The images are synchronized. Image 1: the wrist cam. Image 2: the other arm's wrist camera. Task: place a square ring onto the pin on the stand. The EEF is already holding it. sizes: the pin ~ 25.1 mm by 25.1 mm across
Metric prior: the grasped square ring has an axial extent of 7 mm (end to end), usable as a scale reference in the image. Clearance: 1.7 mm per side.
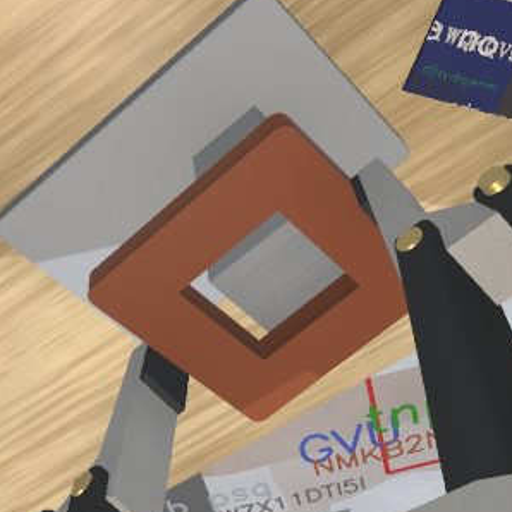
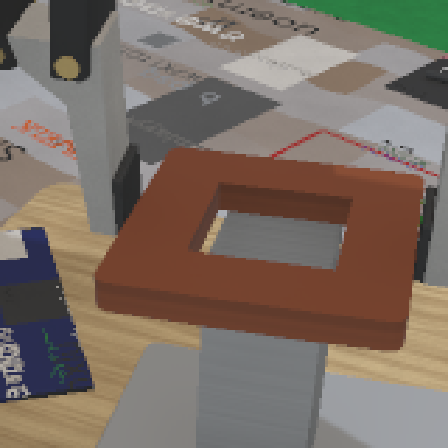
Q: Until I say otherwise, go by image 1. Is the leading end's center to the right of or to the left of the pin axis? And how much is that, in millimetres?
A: 3.7 mm left
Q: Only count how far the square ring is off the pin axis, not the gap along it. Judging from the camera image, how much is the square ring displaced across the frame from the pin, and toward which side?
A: 3.7 mm toward the left
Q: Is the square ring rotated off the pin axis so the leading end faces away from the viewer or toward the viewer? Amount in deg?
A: 0°
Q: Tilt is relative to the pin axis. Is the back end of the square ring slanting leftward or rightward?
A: It slants rightward.
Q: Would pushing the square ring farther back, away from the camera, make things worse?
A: No
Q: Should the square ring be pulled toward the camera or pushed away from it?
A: pushed
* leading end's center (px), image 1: [265, 270]
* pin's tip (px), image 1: [284, 281]
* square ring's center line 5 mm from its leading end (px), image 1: [269, 284]
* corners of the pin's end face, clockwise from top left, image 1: [208, 282], [292, 217], [359, 280], [277, 340]
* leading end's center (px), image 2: [272, 251]
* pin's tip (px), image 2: [276, 242]
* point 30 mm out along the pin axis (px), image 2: [286, 112]
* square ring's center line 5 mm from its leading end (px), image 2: [273, 230]
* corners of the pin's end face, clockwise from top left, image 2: [231, 204], [343, 222], [326, 284], [203, 264]
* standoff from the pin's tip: 2.1 mm
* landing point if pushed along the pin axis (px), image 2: [271, 260]
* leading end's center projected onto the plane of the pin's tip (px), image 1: [263, 264]
